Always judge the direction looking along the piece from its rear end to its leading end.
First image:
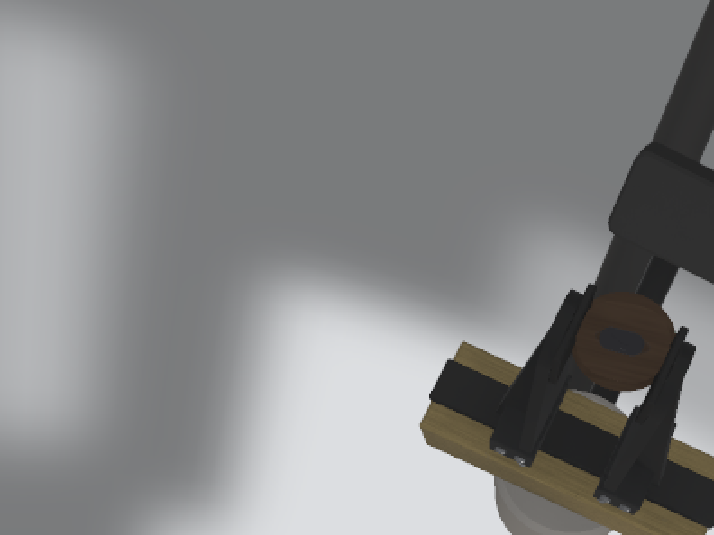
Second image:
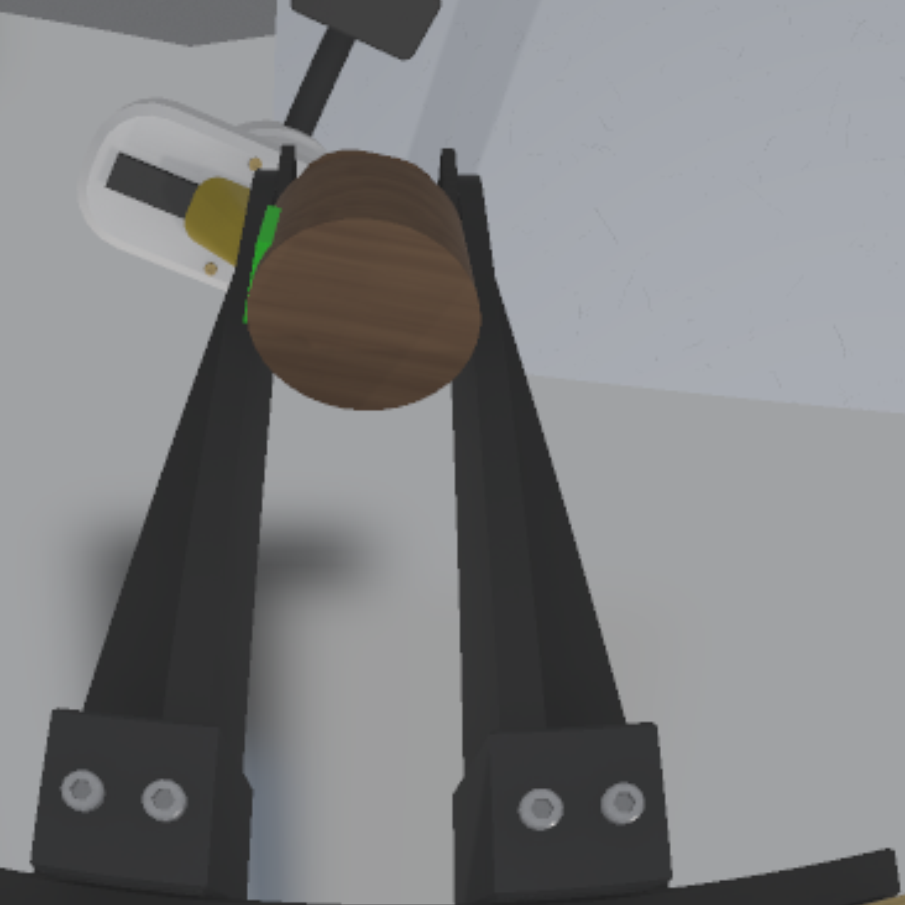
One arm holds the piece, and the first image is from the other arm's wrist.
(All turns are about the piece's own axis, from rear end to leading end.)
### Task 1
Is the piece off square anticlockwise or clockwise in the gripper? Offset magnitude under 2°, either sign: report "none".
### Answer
clockwise
